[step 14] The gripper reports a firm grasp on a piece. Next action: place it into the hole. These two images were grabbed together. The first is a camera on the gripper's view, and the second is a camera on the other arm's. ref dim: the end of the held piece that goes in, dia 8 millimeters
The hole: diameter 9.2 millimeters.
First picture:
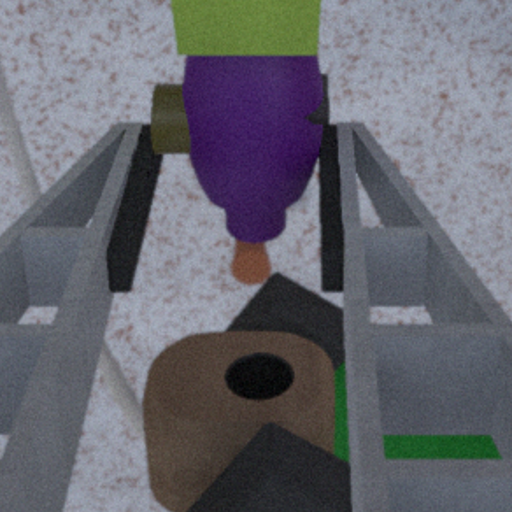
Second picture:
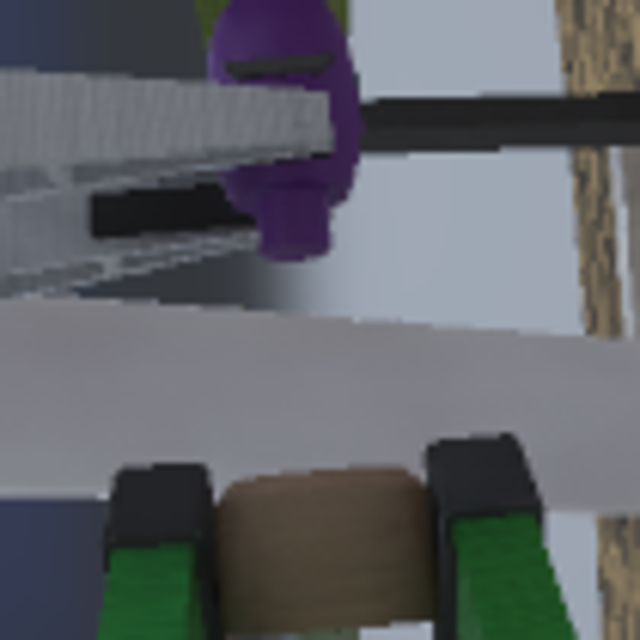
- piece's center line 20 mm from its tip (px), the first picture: x=252, y=89
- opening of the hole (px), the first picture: x=259, y=375
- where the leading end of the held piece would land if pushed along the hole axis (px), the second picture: x=315, y=480
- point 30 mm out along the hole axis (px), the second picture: x=292, y=209
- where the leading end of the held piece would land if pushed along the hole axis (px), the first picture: x=259, y=375
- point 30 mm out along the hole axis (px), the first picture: x=255, y=194
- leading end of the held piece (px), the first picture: x=256, y=226
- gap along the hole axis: 25 mm
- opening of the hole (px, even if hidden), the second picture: x=315, y=480
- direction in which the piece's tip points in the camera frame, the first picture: [0.00, 0.90, 0.43]
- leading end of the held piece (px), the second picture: x=295, y=252
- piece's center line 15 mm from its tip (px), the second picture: x=284, y=124
